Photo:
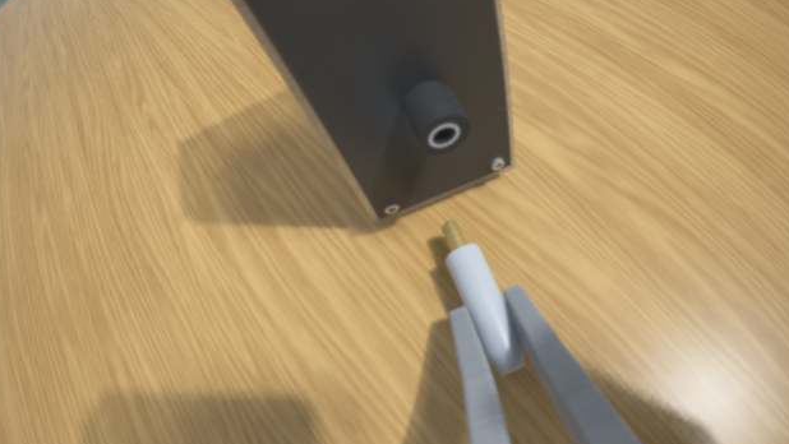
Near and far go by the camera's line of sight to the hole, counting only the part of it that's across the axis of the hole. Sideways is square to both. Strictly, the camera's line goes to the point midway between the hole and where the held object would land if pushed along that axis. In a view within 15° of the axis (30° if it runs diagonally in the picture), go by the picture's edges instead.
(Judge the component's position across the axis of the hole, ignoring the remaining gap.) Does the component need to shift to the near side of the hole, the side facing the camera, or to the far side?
near

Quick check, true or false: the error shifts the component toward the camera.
False

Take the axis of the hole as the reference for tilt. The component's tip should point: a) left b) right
b

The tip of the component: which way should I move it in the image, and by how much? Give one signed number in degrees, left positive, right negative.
-2.3°

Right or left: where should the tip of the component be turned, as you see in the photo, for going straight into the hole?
right
